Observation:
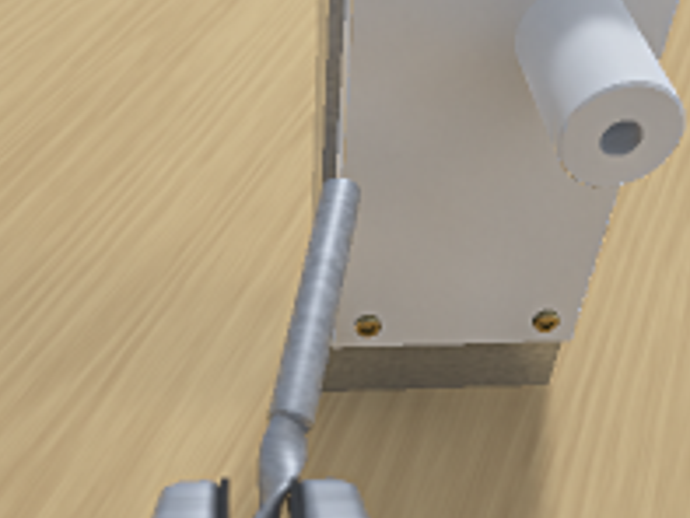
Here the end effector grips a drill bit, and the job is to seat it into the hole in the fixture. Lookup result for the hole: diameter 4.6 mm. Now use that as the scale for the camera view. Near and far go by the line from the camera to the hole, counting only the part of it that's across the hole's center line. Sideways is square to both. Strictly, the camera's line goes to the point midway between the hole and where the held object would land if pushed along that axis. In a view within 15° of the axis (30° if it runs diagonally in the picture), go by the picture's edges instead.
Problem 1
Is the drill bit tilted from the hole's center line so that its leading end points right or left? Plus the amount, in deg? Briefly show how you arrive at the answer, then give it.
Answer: Leading end at (342, 188)
30 mm back along its center line: (288, 429)
If it were straight, that would be at (371, 400)
The difference has a component of 93.9 px left
At about 10.92 px/mm, that's 93.9 / 10.92 = 8.6 mm
Its rear end leans asin(8.6 / 30) = 17° that way, so its leading end points right
Answer: Right, 17°
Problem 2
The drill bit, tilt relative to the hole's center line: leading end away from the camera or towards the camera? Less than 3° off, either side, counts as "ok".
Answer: Towards
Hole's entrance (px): (621, 138)
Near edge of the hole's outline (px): (618, 121)
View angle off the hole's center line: 40°
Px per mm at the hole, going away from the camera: 7.3
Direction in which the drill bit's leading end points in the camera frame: [0.20, -0.82, 0.54]
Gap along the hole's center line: 1.7 mm
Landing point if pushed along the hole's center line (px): (340, 179)
